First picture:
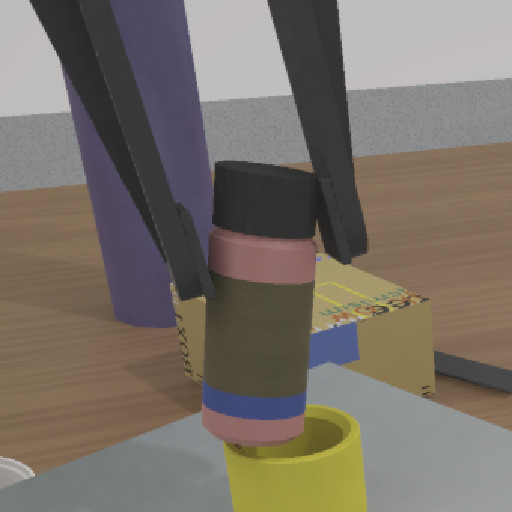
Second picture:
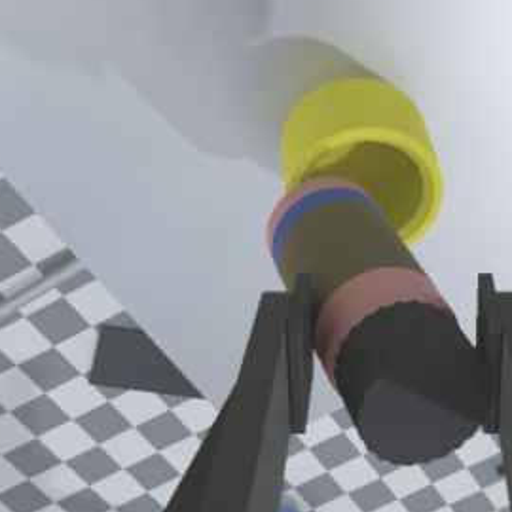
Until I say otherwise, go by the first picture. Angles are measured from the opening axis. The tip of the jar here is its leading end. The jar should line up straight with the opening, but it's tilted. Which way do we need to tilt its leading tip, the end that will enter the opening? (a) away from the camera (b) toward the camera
a
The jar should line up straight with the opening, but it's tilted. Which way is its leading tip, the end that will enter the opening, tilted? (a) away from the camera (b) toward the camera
b
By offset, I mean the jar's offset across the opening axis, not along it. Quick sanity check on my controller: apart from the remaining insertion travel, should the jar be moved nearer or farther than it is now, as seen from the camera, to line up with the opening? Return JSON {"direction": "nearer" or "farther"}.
{"direction": "farther"}
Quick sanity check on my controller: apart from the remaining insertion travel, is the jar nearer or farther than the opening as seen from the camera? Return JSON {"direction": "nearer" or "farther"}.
{"direction": "nearer"}
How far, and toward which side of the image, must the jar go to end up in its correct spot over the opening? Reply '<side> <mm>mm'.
right 8.5mm
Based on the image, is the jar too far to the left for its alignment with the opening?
Yes
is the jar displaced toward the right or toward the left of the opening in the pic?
toward the left
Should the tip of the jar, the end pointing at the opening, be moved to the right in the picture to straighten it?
Yes
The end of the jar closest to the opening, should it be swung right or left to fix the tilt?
It should be swung right.
